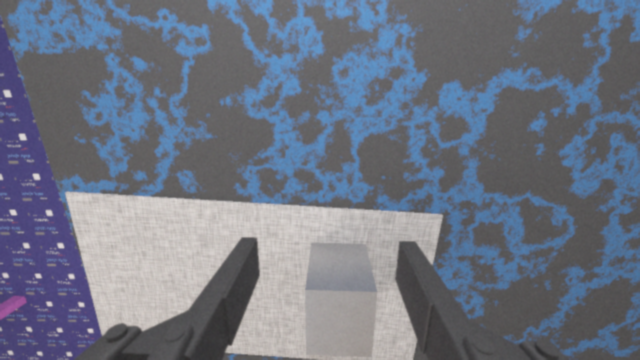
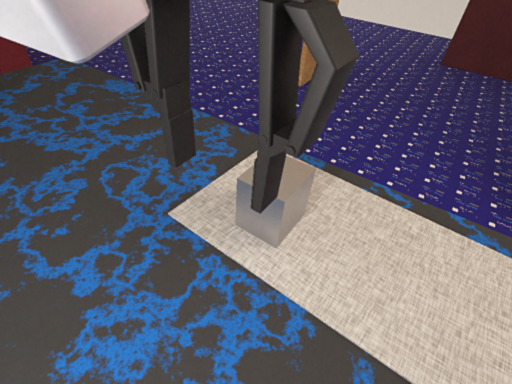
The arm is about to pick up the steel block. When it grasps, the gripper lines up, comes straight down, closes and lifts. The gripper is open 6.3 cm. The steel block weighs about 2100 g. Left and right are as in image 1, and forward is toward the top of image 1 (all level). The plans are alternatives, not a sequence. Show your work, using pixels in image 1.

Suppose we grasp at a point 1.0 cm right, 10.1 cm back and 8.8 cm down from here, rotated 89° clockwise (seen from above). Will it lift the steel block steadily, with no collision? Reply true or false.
Open fingertips: (339, 269) and (338, 326)
Their height above the table: 4.9 cm
Way in: a finger hits the steel block at (351, 349).
Answer: false

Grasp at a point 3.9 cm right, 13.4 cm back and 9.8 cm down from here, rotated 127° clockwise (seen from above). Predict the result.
Open fingertips: (346, 338) and (389, 298)
Their height above the table: 3.8 cm
Way in: clear.
The fingers overlap it by 3.3 cm from their tips.
They meet a corner or a slope.
That's too steep for friction to hold.
Answer: It slips out as the fingers close.

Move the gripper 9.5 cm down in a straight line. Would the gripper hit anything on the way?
Path of the gripper's tip: (327, 258) to (328, 189)
Height above the table: 13.7 cm to 4.2 cm
Nothing is in the way.
Answer: No
